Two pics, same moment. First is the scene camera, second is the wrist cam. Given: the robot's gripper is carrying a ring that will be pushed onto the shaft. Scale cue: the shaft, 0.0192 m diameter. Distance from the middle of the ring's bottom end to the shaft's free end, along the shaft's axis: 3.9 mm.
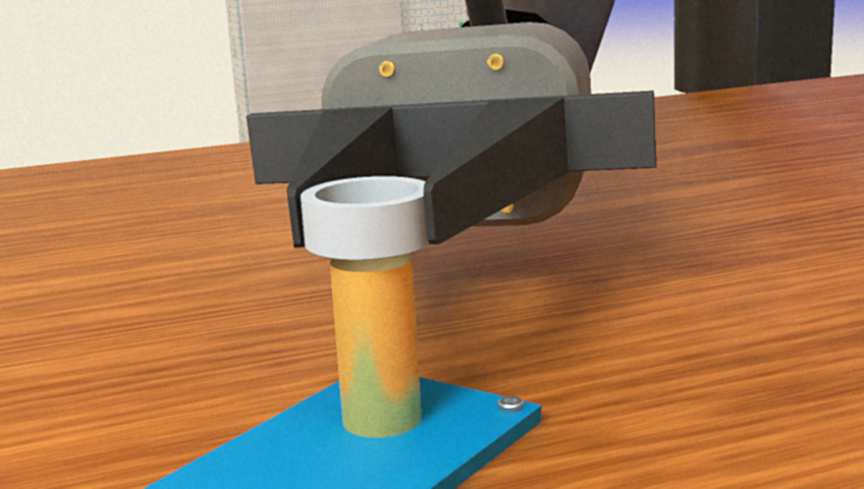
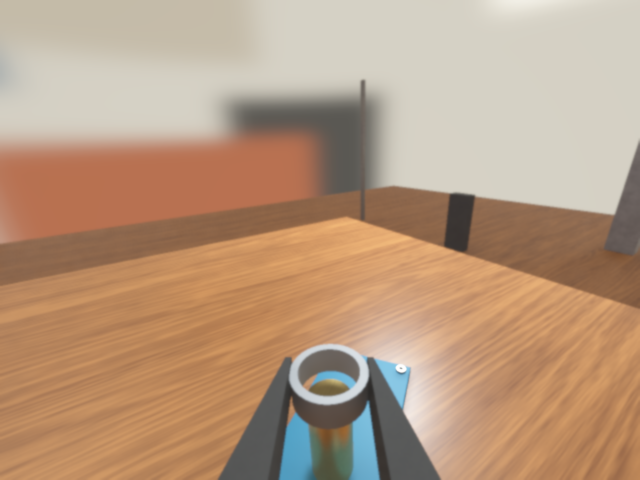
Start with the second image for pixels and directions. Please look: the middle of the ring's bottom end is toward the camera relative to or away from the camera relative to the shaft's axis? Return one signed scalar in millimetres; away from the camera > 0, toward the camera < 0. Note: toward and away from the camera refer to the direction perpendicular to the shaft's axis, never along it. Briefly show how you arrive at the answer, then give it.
The second image: lower end at (330, 393), shaft at (329, 397)
The first image: lower end at (370, 241), shaft at (371, 259)
Let g be the gap along the axis, d the offset away from the second image's camera, and s the offset to the right in the second image
s ≈ 0.4 mm
In the second image it looks 1.1 mm out along the axis: 0.67 g + 0.75 d = 1.1
In the first image it looks 4.3 mm out along the axis: 0.96 g - 0.28 d + 0.07 s = 4.3
Solving: g = 3.9 mm, d = -2.0 mm
Answer: -2.0
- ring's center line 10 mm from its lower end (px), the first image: (367, 199)
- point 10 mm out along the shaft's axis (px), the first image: (368, 218)
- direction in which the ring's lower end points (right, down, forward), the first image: [0.05, 0.96, 0.28]
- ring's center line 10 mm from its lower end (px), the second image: (329, 374)
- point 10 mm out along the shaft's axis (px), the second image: (328, 378)
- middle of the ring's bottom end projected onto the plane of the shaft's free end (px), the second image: (330, 401)
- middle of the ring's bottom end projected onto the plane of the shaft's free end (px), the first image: (371, 257)
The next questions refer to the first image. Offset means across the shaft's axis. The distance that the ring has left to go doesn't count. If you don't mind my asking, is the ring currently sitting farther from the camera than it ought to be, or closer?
farther
